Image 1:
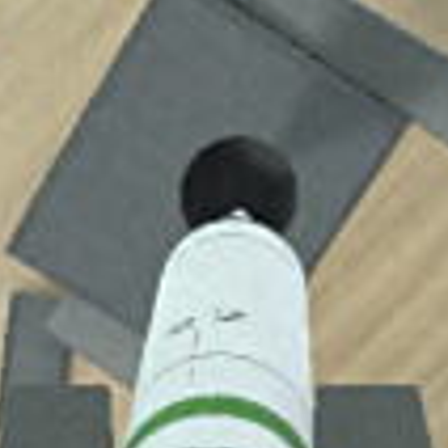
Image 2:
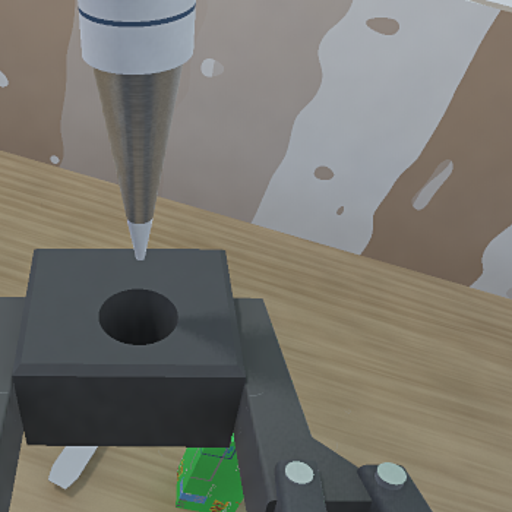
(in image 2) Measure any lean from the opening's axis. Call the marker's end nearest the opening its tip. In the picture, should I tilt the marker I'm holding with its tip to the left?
Yes
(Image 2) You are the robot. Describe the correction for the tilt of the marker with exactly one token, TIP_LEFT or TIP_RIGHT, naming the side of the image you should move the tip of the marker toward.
TIP_LEFT
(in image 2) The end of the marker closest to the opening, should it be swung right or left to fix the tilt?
It should be swung left.
